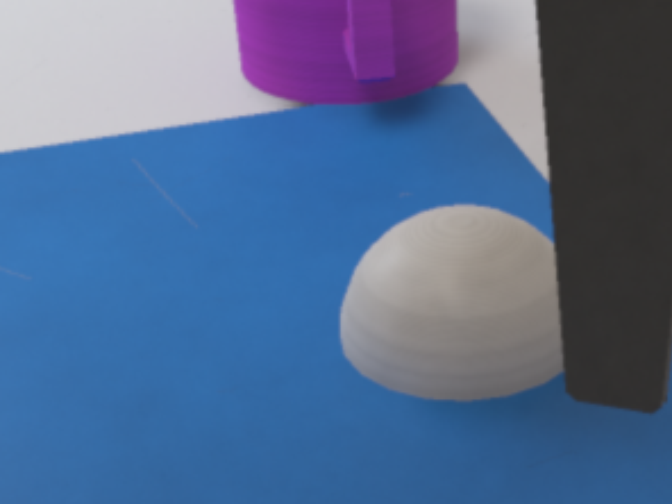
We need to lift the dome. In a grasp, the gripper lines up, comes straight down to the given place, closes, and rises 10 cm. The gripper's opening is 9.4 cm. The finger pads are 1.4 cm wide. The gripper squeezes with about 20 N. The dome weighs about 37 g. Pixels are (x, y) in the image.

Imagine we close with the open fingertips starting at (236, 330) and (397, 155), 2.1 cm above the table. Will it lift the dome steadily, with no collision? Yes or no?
No
